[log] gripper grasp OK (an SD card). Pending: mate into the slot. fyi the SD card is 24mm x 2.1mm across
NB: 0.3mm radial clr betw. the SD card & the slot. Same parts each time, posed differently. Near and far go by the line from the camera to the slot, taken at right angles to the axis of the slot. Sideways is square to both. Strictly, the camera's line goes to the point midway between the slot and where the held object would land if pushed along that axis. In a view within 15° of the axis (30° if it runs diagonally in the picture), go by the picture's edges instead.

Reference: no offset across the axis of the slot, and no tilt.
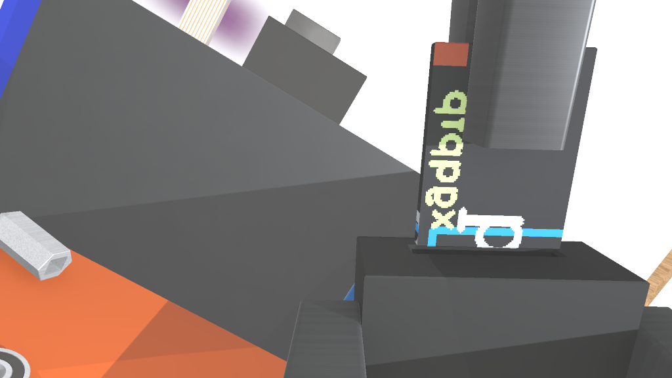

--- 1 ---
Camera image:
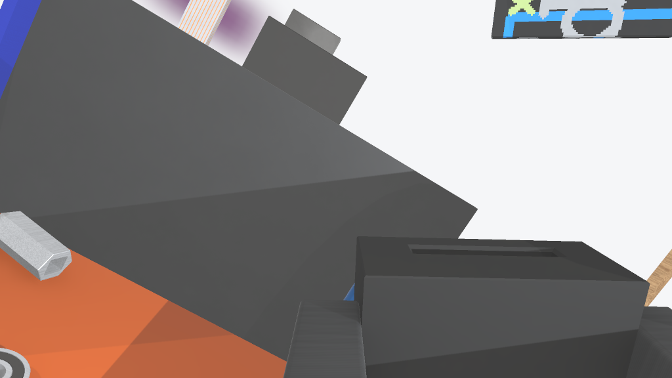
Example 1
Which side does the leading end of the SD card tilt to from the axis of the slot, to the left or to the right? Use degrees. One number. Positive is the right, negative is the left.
0
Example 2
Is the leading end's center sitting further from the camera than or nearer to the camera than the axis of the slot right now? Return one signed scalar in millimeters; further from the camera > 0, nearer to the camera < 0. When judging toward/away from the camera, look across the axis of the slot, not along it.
5.2
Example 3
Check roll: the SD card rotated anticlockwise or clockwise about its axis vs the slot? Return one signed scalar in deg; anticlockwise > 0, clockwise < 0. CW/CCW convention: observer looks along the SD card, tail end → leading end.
-21

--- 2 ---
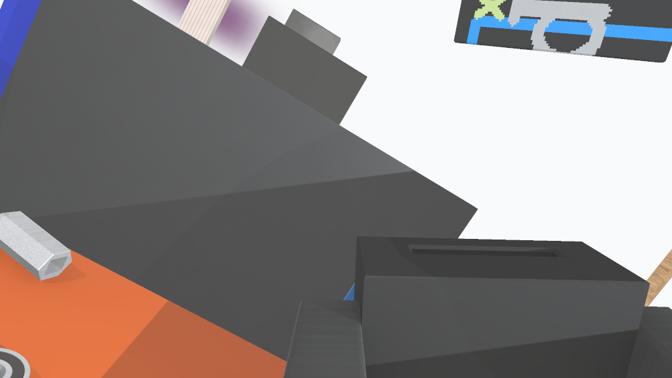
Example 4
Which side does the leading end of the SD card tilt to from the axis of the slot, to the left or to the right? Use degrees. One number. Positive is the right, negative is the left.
-6
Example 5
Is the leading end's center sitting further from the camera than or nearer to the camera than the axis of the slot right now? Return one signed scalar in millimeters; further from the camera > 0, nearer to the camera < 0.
-7.4
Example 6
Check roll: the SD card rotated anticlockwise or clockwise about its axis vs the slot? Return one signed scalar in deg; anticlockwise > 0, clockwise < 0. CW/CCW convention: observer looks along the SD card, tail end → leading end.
-27
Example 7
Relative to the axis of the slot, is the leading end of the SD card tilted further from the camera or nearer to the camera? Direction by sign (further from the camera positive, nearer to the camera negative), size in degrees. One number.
5

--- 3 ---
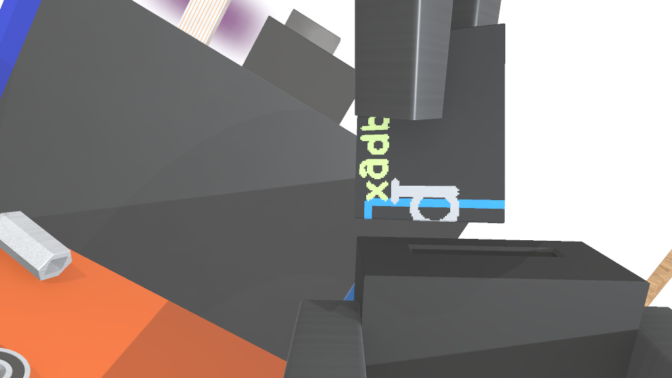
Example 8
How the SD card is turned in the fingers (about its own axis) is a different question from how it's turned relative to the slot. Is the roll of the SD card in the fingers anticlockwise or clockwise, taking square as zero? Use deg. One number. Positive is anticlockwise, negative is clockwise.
24
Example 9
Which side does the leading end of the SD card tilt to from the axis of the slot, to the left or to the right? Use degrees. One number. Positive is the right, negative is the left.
6
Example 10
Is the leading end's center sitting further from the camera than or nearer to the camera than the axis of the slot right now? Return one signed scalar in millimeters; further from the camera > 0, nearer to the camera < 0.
-3.6
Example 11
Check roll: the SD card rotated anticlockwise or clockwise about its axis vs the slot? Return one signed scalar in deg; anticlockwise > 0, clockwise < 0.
-19
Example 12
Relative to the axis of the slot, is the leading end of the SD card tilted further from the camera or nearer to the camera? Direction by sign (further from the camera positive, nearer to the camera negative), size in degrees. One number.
-18

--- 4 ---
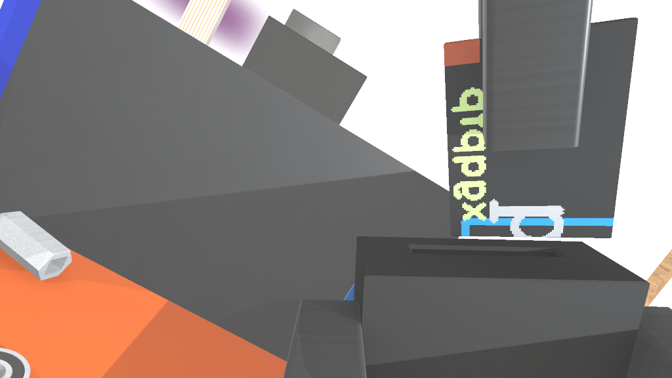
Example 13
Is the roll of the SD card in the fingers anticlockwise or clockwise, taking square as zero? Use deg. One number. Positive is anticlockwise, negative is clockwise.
0
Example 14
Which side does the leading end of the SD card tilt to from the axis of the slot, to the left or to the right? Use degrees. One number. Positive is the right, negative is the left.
6
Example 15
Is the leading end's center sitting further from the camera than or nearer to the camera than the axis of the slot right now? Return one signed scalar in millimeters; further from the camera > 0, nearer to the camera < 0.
2.7
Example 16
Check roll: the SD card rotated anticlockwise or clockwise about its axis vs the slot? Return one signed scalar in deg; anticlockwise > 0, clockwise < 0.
-18
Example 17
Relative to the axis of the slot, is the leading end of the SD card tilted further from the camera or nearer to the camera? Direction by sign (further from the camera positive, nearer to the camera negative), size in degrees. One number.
10

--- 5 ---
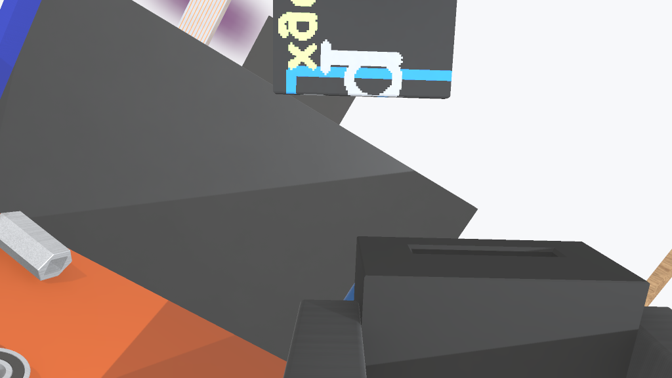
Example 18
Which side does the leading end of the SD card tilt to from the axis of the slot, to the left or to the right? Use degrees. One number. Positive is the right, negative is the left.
2
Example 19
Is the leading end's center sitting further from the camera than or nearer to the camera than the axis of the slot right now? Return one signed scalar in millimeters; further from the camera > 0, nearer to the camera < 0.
-11.7
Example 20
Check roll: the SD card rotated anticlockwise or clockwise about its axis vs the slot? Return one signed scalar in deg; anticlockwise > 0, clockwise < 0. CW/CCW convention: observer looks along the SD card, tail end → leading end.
1
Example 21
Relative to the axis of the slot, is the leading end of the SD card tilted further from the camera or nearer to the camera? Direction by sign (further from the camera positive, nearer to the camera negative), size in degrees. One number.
-5

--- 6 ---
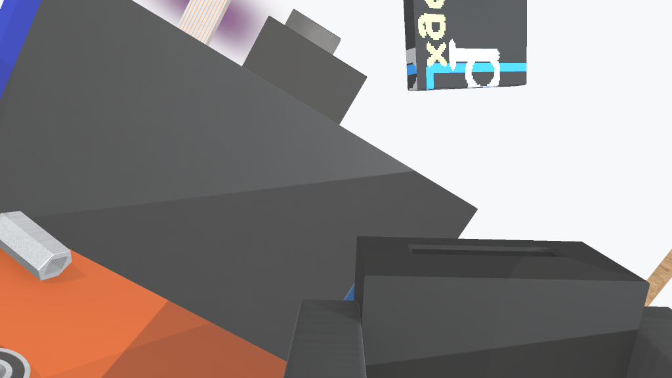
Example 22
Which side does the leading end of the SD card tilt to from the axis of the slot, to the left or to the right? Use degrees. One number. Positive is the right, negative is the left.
8
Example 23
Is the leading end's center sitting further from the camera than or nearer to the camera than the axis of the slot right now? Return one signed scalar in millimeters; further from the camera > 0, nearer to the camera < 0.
0.3
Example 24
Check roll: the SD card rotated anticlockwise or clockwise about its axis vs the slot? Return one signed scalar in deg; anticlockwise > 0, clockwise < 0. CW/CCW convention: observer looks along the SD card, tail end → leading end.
28
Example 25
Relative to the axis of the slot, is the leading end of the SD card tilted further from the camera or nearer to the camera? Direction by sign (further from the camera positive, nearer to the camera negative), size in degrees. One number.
-2

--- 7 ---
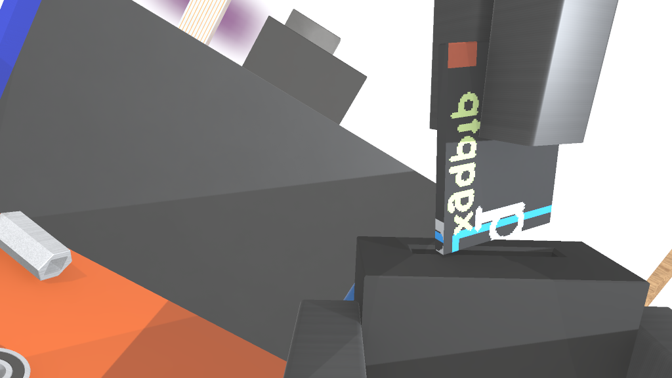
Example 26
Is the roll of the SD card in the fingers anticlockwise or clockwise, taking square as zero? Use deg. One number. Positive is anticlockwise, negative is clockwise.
0
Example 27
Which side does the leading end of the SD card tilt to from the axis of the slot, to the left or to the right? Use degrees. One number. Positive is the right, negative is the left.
3
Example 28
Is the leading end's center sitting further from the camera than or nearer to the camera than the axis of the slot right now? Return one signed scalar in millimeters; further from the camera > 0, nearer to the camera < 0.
2.8
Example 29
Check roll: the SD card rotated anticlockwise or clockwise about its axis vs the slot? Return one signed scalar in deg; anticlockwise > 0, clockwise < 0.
23
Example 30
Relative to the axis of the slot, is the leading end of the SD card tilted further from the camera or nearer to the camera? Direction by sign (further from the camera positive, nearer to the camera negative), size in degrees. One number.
6
